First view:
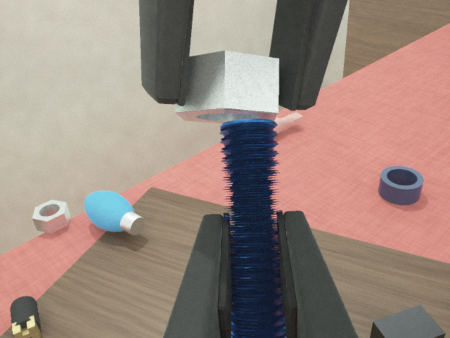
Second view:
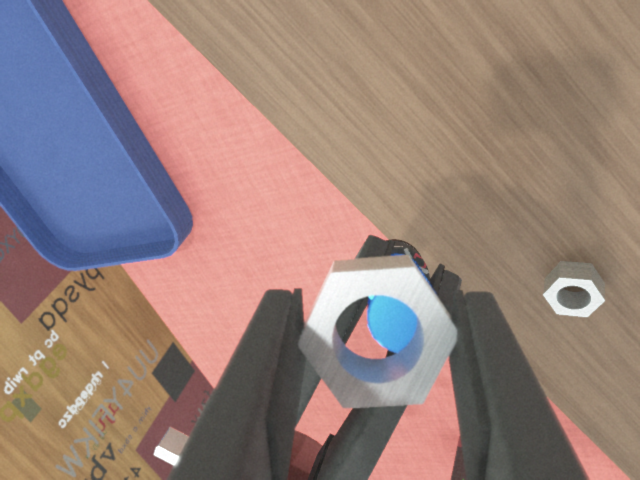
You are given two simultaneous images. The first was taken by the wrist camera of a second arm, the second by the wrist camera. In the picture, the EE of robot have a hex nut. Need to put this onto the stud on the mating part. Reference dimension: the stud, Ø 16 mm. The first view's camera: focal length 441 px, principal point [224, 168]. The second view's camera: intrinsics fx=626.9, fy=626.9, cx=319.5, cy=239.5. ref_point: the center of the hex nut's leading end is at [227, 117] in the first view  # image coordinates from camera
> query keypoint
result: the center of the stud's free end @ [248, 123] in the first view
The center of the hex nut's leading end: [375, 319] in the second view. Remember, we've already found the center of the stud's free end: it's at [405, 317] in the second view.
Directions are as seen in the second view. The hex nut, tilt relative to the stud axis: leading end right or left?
left
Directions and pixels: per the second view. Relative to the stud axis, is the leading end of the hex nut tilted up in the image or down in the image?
up
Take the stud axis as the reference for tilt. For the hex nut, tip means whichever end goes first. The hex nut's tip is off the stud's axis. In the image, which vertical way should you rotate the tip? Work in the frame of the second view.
Down
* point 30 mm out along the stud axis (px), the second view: [413, 354]
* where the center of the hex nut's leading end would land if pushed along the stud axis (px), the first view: [228, 123]
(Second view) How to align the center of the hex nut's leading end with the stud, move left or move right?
right
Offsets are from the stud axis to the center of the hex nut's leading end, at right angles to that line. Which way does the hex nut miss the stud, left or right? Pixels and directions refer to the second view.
left
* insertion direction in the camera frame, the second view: [0.09, -0.07, 0.99]
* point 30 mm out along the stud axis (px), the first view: [243, 15]
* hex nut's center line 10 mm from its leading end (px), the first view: [228, 79]
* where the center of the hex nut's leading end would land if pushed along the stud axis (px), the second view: [375, 317]
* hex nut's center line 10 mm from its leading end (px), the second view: [377, 333]
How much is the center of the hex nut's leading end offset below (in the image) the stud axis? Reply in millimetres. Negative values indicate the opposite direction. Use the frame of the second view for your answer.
+0.2
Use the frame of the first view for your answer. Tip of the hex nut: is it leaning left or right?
Left.
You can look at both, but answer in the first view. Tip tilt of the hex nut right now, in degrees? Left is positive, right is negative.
+3°
